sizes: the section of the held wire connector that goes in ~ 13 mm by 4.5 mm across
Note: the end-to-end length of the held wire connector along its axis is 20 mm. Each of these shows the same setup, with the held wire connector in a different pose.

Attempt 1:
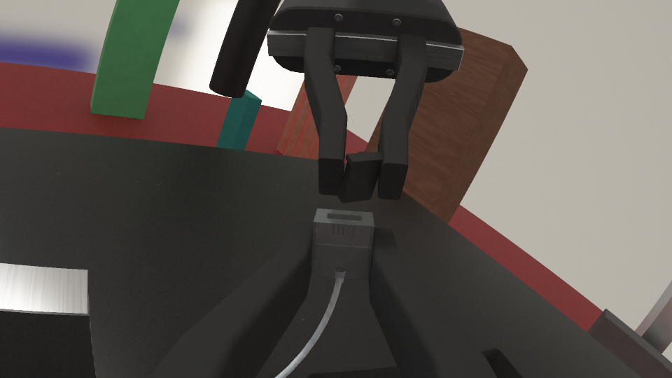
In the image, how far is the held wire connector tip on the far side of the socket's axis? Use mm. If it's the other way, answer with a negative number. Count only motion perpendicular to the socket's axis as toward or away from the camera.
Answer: 0.9
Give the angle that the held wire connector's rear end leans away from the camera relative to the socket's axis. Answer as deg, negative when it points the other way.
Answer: -18.8
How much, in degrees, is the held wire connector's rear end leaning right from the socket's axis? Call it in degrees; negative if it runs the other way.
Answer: 9.8
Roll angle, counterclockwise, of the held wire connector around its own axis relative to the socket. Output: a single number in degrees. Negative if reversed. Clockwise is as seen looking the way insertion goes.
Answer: 30.5
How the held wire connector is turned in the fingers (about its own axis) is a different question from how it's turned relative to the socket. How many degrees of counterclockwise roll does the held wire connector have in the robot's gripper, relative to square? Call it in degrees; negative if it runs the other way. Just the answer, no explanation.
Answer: 28.9
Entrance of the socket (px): (344, 217)
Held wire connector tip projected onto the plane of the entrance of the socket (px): (352, 216)

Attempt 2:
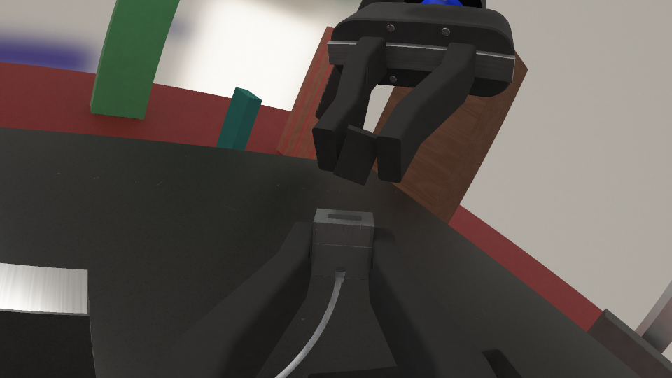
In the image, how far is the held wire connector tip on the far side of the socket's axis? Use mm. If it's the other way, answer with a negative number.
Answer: 2.6
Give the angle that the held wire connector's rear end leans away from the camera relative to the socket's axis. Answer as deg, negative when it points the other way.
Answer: -10.6
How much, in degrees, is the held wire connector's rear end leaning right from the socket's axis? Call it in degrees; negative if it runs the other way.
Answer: 15.3
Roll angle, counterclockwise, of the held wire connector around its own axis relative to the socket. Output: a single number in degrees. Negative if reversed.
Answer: -3.3
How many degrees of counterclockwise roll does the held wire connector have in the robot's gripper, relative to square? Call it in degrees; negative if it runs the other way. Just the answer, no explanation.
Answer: 16.8
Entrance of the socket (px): (344, 217)
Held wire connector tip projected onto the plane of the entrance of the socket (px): (346, 214)

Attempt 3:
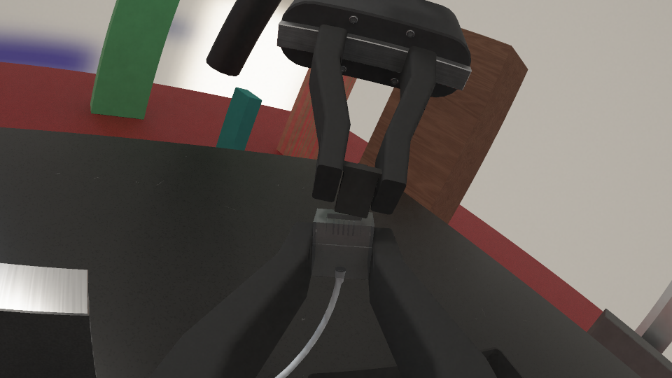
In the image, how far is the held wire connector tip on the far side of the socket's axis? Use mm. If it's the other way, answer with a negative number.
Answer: -0.7
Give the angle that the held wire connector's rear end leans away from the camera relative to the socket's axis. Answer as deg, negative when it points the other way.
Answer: -7.7
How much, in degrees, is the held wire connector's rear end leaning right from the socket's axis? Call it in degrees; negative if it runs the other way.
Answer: 9.1
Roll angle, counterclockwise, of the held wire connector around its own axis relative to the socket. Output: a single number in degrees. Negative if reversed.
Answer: 0.7
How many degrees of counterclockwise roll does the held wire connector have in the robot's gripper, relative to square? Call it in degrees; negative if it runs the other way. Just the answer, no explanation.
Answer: 0.0
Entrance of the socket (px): (344, 217)
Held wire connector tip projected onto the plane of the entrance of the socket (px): (350, 218)

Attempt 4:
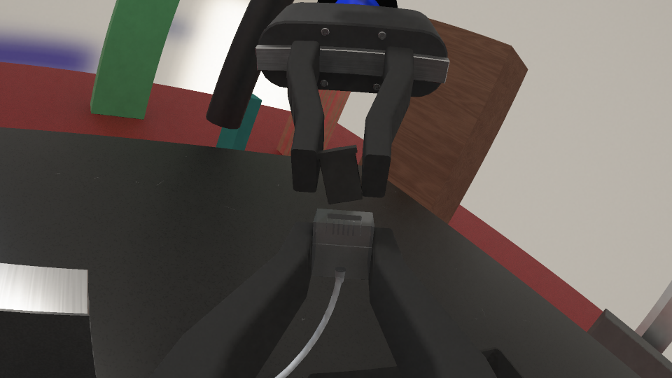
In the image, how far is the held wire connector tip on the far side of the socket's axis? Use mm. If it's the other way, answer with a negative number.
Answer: -5.0
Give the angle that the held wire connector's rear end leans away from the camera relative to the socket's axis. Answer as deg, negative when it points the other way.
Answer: -1.0
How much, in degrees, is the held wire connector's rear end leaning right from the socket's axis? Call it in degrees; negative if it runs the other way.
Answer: -14.0
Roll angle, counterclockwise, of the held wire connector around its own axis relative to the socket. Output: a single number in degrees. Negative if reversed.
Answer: -0.3
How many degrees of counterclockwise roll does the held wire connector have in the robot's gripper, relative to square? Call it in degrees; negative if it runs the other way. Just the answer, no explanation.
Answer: 0.1
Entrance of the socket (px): (344, 217)
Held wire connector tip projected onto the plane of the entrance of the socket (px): (344, 221)

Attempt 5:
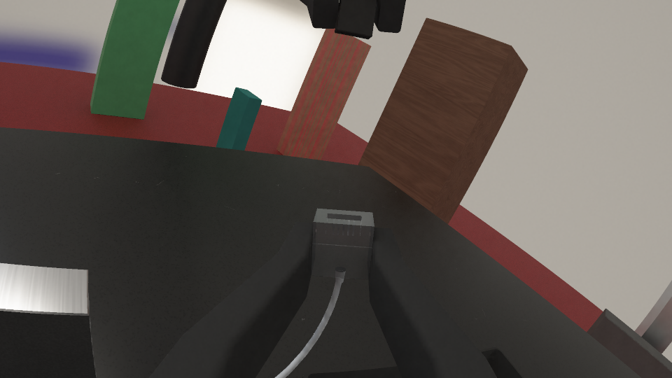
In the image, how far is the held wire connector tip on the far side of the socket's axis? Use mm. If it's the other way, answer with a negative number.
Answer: -0.9
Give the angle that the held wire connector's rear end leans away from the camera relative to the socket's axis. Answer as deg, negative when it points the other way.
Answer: 9.1
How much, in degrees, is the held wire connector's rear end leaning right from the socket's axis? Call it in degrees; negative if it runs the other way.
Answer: 3.8
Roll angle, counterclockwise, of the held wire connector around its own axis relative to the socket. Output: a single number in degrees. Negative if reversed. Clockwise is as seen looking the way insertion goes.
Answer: 13.2
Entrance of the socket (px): (344, 217)
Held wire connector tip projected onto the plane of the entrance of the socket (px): (340, 217)
